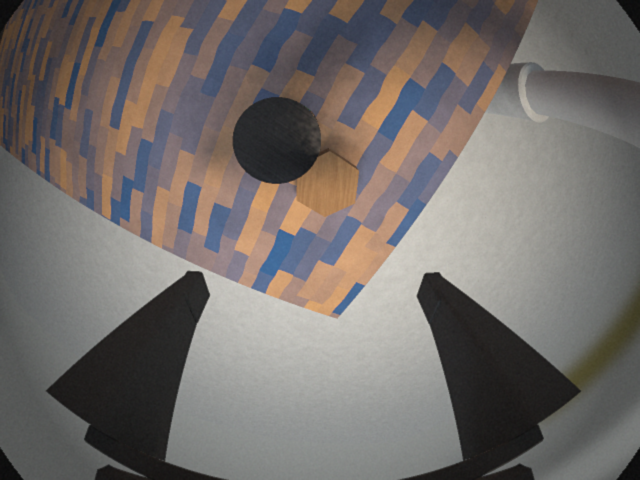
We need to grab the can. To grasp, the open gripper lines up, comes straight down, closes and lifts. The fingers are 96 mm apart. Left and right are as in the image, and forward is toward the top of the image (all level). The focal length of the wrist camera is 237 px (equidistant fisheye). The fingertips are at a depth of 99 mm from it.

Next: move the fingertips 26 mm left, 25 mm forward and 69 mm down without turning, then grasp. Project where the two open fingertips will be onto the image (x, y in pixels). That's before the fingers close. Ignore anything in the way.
(204, 185) and (348, 182)

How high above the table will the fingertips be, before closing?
130 mm

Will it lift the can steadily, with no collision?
No.

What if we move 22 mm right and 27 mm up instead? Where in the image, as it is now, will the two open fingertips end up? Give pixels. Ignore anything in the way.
(239, 335) and (485, 322)

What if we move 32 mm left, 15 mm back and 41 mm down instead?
(192, 258) and (341, 261)

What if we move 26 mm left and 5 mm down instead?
(166, 275) and (362, 281)

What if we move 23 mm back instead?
(220, 317) and (408, 318)
